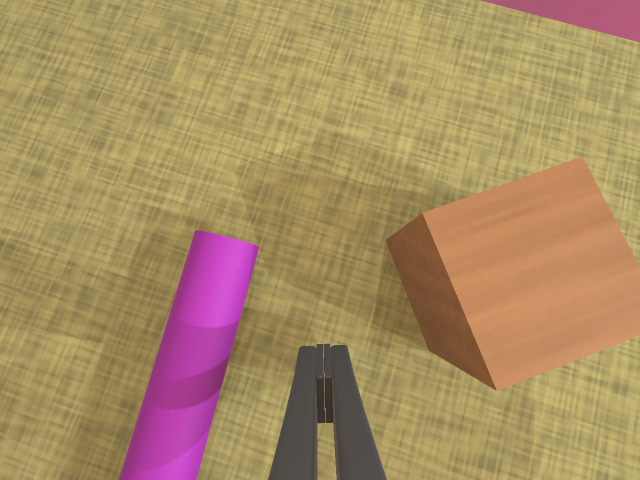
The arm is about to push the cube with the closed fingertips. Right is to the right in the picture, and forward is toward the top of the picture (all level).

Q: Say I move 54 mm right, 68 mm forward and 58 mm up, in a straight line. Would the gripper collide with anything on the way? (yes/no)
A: yes

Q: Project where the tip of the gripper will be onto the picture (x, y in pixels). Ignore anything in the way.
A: [555, 120]

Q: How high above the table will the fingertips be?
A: 65 mm

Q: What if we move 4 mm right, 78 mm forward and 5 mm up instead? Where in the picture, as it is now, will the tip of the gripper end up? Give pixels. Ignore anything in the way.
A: [333, 166]
